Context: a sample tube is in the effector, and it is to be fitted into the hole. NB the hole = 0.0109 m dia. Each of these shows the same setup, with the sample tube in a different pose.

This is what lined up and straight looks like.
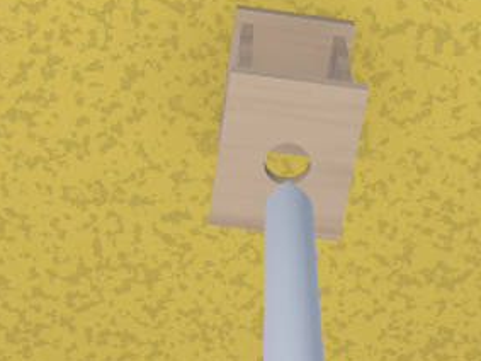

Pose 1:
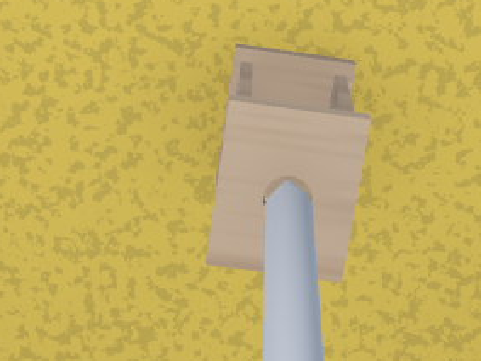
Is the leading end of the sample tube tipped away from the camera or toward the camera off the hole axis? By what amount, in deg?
6.1 degrees toward
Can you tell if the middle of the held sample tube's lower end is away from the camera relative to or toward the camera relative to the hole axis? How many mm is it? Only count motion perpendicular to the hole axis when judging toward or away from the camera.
3.3 mm toward
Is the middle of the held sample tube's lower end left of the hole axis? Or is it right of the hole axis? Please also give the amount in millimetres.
0.2 mm right
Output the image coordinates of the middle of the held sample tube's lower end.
(288, 185)
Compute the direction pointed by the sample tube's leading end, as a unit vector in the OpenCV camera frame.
[0.00, -0.33, 0.94]

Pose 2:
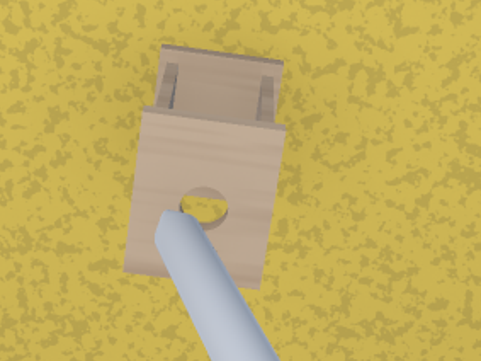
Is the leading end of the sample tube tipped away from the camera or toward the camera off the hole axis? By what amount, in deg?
4.3 degrees away
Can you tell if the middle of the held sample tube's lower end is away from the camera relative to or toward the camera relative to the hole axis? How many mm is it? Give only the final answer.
1.5 mm away
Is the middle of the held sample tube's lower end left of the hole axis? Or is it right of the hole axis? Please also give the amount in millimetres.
7.7 mm left
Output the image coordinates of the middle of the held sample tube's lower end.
(167, 214)
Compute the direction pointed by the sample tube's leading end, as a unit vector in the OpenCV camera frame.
[-0.34, -0.25, 0.91]

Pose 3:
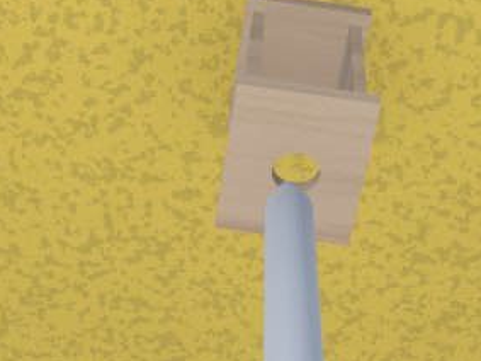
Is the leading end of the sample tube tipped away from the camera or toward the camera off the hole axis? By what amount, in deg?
7.7 degrees away
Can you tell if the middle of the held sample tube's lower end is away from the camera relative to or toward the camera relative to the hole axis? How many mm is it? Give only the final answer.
2.1 mm away
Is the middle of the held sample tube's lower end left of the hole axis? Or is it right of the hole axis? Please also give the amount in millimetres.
1.7 mm left
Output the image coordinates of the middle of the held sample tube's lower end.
(288, 185)
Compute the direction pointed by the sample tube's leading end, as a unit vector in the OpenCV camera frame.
[0.00, -0.33, 0.94]

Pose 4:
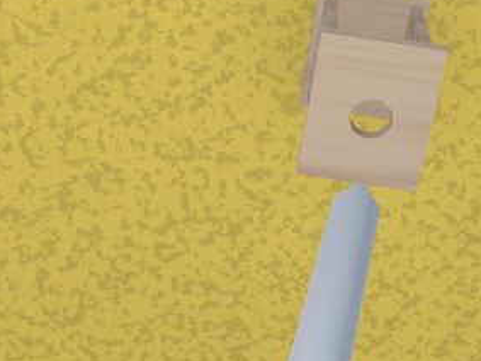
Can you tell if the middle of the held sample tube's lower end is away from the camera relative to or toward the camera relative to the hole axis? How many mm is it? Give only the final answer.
0.5 mm toward
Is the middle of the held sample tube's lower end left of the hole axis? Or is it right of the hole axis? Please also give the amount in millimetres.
4.1 mm left
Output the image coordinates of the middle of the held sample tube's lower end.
(360, 188)
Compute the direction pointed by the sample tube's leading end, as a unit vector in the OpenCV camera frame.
[0.20, -0.33, 0.92]

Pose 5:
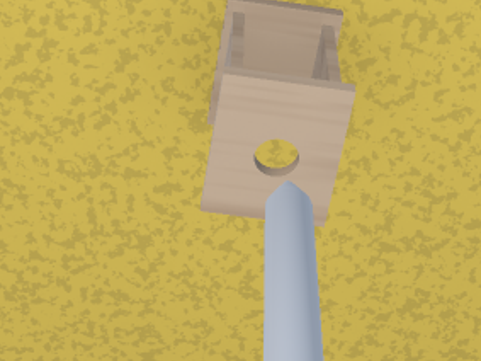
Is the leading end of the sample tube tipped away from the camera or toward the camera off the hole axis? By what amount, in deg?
5.8 degrees away
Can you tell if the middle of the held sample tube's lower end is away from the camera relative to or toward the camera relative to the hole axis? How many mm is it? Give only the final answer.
5.8 mm toward
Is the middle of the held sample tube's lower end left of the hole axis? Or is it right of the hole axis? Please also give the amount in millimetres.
2.4 mm right
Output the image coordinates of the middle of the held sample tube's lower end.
(288, 185)
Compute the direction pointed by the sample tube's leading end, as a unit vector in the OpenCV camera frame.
[0.00, -0.33, 0.94]

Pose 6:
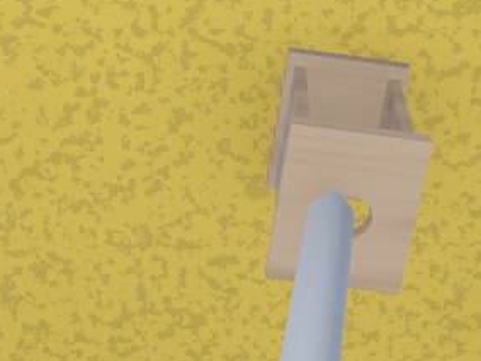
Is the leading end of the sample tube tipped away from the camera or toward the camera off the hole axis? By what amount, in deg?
2.6 degrees away
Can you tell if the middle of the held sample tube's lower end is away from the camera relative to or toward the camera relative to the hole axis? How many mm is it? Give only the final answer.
6.1 mm toward
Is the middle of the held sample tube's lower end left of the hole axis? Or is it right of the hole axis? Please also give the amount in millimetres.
2.5 mm left
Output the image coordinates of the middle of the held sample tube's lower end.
(333, 195)
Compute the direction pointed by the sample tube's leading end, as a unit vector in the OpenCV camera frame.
[0.13, -0.30, 0.95]

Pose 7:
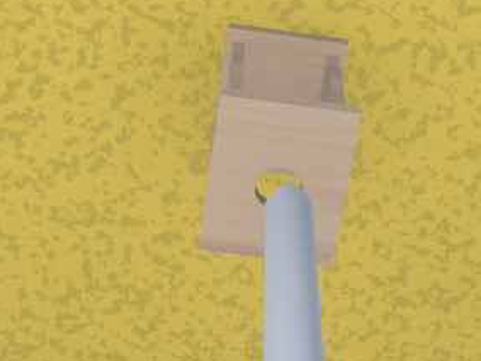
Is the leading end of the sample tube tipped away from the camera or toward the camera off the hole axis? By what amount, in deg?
0.0 degrees
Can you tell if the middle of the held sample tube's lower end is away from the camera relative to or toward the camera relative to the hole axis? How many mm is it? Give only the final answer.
2.6 mm toward
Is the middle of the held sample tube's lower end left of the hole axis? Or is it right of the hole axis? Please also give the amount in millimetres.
2.1 mm right
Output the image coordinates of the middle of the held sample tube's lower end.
(288, 185)
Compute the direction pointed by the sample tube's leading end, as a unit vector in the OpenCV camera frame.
[0.00, -0.33, 0.94]
